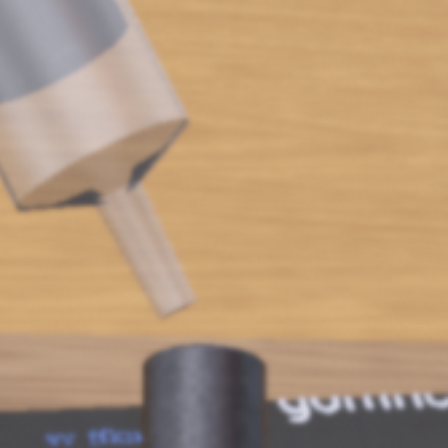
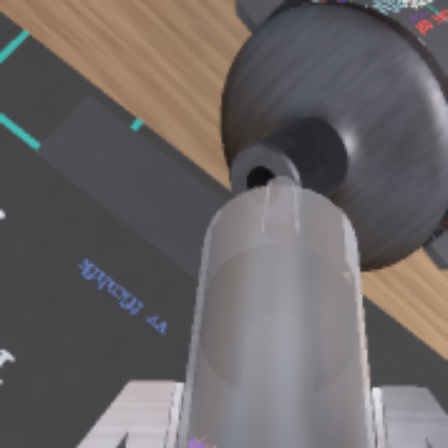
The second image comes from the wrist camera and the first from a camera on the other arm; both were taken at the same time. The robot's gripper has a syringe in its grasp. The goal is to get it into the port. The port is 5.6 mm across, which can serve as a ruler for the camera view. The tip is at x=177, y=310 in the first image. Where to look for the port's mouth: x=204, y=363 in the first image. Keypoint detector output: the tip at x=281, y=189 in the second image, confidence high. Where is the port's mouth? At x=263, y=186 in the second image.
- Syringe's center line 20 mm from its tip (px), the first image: x=80, y=121
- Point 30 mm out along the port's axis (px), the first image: x=208, y=83
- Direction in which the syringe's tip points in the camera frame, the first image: [0.46, 0.89, -0.03]
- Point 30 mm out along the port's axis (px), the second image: x=120, y=269
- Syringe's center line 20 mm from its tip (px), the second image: x=279, y=275
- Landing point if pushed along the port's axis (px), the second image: x=295, y=180
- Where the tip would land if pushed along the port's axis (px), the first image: x=177, y=345
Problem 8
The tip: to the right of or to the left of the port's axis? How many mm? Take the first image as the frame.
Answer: 2.6 mm left
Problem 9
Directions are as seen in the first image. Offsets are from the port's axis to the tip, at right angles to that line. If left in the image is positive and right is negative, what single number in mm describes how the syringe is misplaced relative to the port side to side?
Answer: +2.6 mm
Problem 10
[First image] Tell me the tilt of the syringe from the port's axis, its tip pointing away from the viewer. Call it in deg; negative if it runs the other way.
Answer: 16.7
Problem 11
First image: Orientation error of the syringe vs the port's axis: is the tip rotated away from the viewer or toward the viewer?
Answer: Away
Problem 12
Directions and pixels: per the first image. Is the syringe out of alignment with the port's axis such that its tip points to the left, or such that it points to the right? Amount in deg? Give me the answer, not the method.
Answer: 28.2° right
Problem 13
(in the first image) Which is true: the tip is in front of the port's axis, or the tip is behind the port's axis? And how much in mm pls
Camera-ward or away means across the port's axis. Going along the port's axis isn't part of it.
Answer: 4.8 mm in front
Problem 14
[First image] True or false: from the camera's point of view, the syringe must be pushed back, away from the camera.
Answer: True
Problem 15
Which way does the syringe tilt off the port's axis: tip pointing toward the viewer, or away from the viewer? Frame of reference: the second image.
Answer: Away
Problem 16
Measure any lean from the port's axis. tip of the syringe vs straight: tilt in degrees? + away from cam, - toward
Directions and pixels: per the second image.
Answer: +22.1°
